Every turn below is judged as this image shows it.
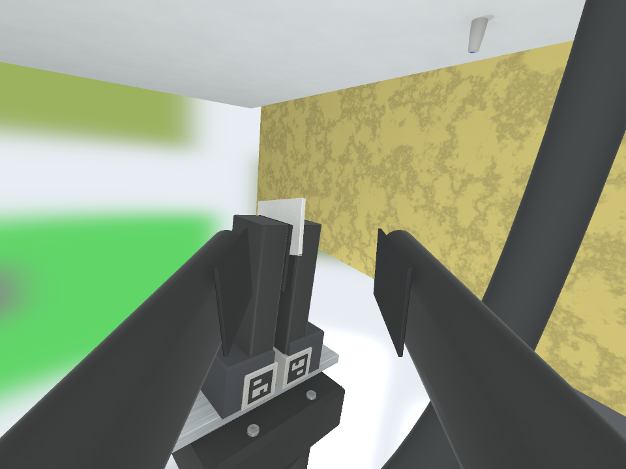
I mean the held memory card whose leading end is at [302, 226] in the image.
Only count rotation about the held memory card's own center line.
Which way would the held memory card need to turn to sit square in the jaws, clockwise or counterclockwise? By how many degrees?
5.5 degrees counterclockwise
